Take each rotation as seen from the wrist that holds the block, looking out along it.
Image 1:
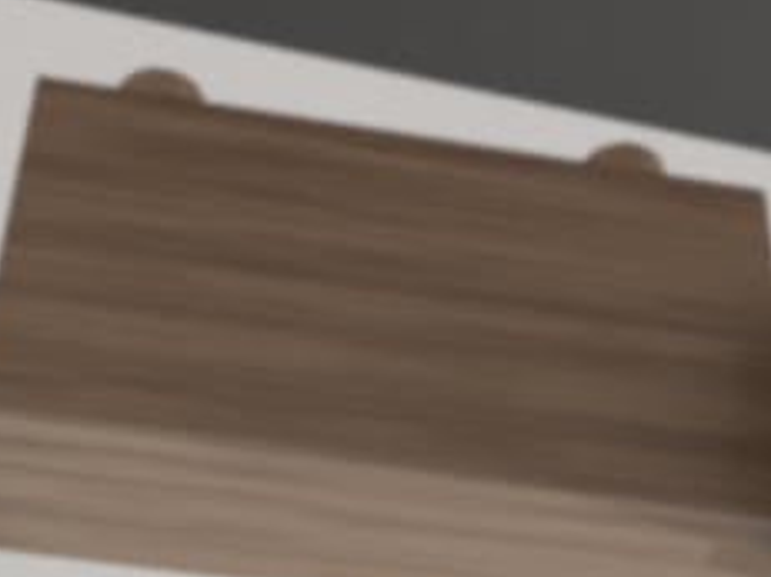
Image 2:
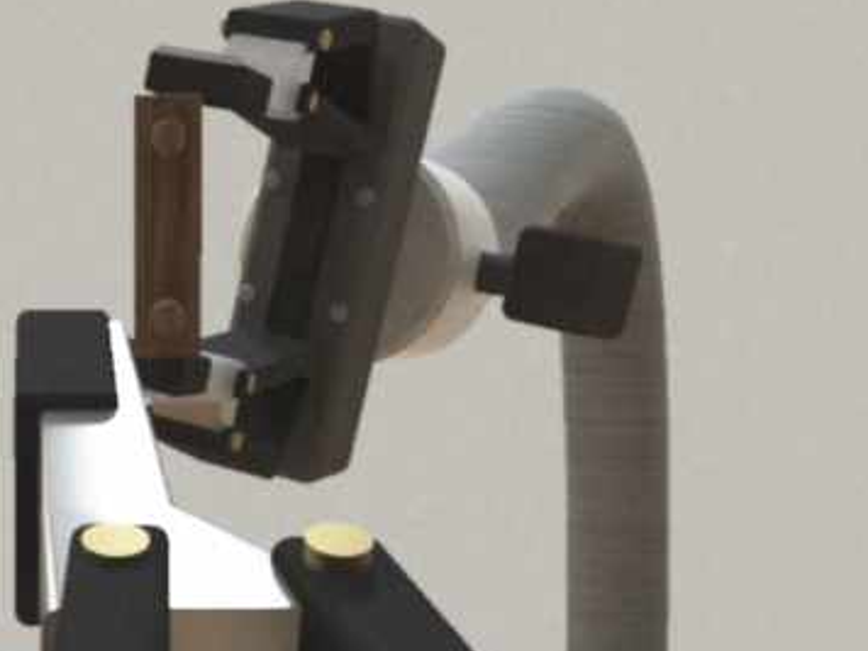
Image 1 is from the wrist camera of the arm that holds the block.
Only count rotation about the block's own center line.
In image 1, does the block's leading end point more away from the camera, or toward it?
Away
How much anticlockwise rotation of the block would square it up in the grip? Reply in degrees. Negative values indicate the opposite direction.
+12
